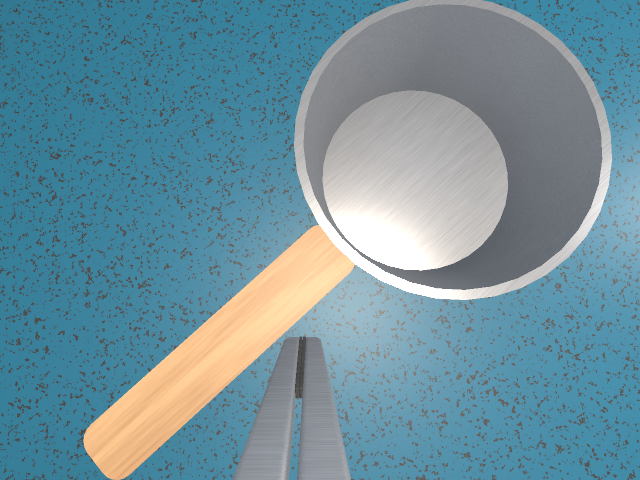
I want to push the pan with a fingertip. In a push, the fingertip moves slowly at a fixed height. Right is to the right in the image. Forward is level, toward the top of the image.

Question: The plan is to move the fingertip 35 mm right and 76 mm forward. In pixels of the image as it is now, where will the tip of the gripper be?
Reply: (373, 185)

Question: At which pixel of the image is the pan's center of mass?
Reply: (410, 180)

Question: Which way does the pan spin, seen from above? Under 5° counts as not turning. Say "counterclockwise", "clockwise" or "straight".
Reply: clockwise
